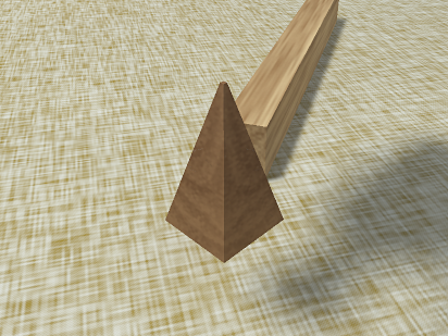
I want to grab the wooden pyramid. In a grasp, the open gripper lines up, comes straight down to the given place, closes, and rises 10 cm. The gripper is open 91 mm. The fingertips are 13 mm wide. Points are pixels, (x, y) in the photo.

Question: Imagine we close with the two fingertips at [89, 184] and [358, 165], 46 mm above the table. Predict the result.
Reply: The fingers miss it, and close on air.
